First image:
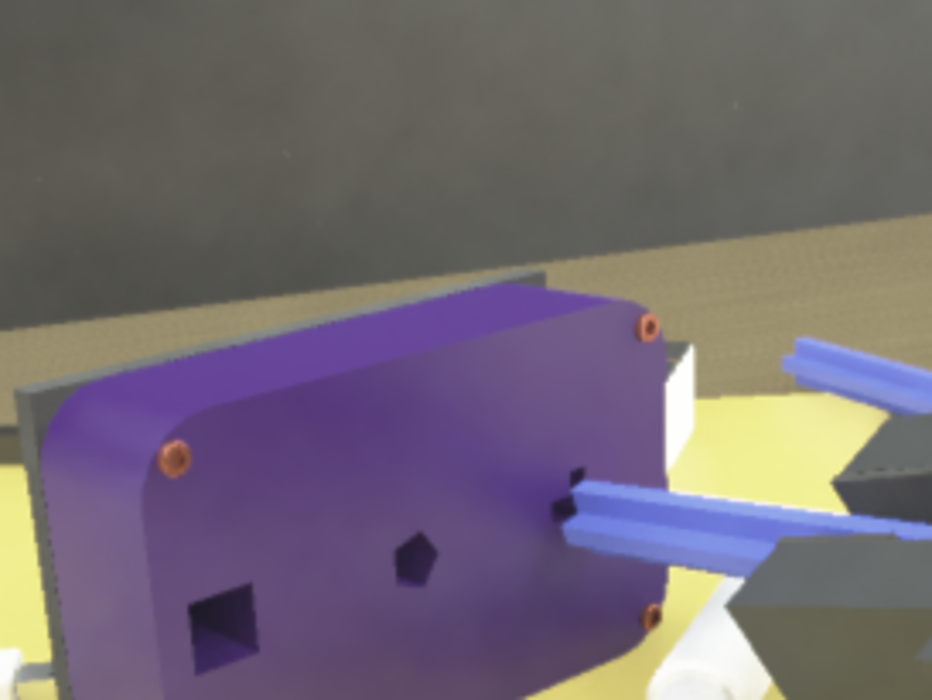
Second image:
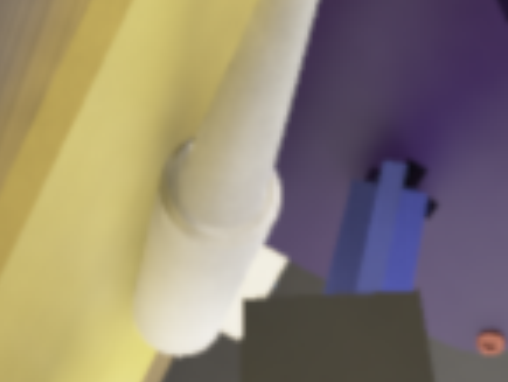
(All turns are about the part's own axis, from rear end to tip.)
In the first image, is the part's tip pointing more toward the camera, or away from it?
Away
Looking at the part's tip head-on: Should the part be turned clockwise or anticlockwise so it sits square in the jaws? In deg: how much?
9° clockwise
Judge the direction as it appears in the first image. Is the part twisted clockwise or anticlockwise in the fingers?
Clockwise
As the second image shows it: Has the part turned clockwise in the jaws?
Yes
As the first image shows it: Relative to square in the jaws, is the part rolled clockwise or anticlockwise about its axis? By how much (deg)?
9° clockwise
